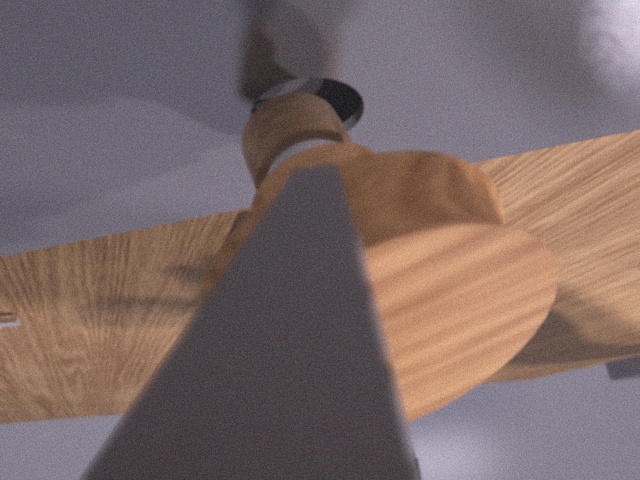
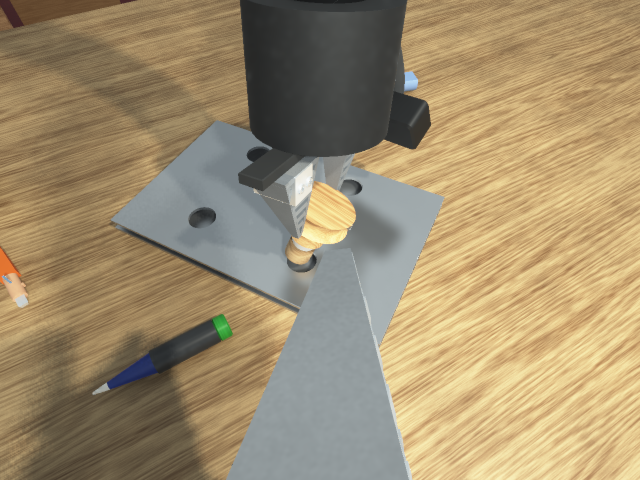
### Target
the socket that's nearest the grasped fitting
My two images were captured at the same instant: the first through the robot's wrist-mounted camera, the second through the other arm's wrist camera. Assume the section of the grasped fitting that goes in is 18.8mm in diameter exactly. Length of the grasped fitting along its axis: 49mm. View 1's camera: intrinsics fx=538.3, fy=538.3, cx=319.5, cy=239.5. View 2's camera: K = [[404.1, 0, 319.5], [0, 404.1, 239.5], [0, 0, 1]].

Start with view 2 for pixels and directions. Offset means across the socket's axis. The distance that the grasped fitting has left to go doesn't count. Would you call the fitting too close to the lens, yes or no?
No

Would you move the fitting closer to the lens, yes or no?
Yes

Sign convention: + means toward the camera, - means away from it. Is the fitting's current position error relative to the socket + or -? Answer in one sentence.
The error is -.

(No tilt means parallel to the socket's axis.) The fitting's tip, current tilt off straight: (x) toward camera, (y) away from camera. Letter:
x

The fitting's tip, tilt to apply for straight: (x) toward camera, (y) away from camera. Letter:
y

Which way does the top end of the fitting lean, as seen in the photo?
Right

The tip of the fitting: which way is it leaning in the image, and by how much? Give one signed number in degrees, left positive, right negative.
23°

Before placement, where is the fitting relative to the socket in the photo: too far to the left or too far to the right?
It's too far to the left.

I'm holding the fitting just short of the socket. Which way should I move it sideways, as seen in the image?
Right.

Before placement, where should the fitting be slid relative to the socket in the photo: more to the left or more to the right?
It should be slid more to the right.
